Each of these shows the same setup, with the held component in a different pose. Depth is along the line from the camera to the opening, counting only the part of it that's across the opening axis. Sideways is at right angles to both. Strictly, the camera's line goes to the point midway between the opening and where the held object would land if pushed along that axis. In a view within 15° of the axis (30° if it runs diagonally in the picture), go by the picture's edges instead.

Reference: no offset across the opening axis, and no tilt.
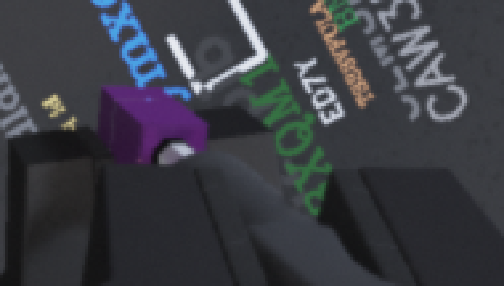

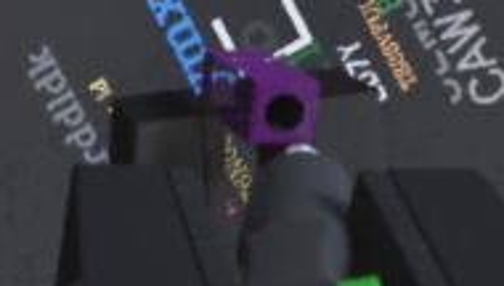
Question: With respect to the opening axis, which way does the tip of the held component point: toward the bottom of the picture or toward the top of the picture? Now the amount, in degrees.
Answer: Up, 1°
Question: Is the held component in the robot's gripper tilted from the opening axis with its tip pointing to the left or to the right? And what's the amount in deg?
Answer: Right, 17°
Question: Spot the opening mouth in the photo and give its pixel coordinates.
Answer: [284, 112]
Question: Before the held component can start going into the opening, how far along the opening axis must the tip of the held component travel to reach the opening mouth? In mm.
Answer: 11.6 mm

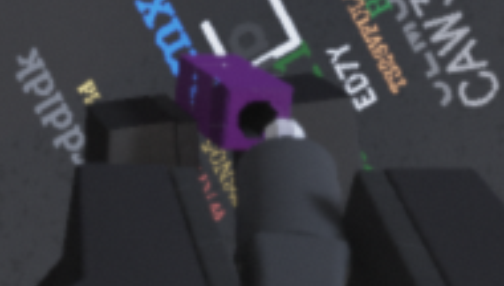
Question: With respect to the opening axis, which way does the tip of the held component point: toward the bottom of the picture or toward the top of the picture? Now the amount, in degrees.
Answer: Up, 6°
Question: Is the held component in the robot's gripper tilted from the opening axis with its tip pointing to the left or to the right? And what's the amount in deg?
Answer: Right, 14°
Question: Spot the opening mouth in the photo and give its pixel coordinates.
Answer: [257, 119]
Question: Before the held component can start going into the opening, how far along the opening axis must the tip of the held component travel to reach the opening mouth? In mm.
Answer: 9.0 mm

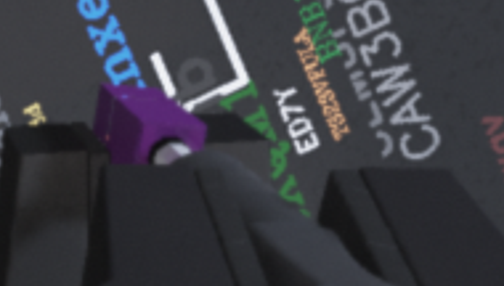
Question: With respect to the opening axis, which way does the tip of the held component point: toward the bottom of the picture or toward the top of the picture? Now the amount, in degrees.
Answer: 0°
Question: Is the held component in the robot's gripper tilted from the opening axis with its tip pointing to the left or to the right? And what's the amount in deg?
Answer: 0°
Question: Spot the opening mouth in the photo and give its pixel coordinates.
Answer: [168, 155]
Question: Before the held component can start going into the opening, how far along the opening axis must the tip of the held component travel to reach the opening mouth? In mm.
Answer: 1.9 mm

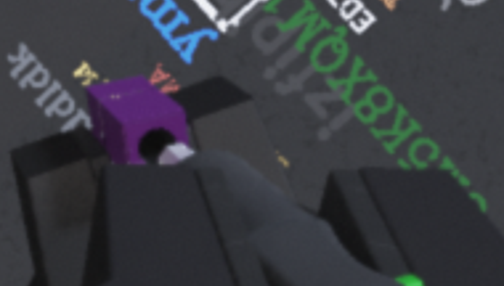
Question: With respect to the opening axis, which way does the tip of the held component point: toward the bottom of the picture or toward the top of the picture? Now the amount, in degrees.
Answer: 0°
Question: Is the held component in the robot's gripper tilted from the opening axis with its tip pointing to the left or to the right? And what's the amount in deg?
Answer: 0°
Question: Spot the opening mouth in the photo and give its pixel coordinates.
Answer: [157, 146]
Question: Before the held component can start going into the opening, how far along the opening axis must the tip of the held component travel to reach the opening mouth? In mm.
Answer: 11.4 mm

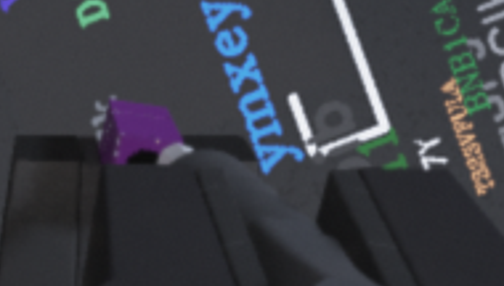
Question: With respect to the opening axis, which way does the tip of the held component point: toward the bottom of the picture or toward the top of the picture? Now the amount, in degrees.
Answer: Up, 1°
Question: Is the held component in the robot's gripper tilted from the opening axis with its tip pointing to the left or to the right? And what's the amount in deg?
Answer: Left, 8°
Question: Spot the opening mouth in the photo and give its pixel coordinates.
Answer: [144, 168]
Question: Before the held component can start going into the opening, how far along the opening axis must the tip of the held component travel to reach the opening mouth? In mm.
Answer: Can't tell exactly from nearly end-on: roughly 0 to 13 mm. A look from the side would help.

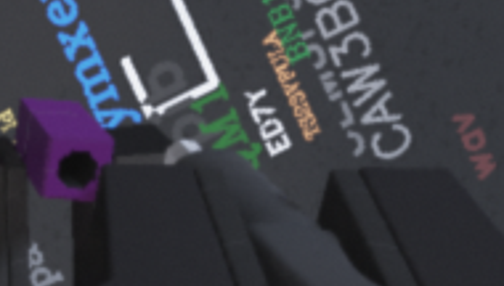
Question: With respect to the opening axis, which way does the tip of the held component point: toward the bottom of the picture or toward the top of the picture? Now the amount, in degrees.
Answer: Up, 1°
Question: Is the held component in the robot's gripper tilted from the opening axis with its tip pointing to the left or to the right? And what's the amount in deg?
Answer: Right, 1°
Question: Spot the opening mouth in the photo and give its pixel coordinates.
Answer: [77, 169]
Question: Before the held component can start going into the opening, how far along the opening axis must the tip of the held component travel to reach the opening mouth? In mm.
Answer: 4.3 mm

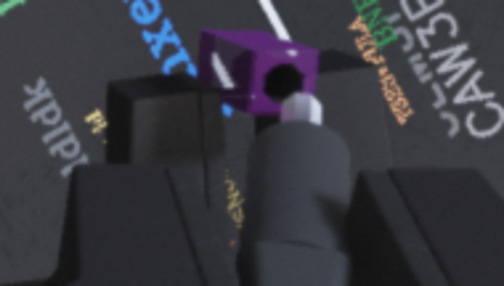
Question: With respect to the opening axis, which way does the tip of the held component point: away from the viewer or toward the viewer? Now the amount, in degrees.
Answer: Away, 9°
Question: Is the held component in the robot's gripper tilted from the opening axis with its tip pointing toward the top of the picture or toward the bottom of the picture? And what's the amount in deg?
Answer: Up, 19°
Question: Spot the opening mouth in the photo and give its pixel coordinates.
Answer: [283, 83]
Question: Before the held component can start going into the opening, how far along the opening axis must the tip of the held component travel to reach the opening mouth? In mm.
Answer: 9.6 mm
